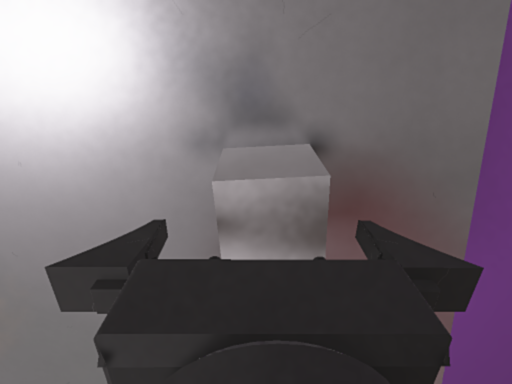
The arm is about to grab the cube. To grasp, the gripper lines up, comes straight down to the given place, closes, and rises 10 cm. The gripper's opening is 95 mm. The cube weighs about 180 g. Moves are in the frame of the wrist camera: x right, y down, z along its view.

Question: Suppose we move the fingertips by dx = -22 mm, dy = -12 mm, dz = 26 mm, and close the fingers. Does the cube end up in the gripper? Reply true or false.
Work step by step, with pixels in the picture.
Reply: Open fingertips: (143, 202) and (303, 203)
Their height above the table: 37 mm
Way in: a finger hits the cube at (311, 213).
Answer: false

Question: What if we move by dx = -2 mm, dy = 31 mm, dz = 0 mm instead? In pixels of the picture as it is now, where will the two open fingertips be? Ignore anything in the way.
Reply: (163, 290) and (352, 290)

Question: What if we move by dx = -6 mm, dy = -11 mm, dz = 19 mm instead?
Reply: (166, 204) and (333, 205)

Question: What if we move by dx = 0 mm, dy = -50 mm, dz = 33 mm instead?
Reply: (183, 140) and (337, 141)

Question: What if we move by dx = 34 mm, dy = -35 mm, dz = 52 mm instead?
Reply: (240, 167) and (379, 168)

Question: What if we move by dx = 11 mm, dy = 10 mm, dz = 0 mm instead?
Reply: (189, 247) and (378, 247)

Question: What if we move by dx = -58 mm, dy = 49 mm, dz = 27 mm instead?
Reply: (83, 305) and (243, 305)

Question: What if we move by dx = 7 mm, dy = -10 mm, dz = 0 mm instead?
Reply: (180, 207) and (369, 208)

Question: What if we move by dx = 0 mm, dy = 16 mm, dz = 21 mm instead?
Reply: (178, 251) and (343, 252)
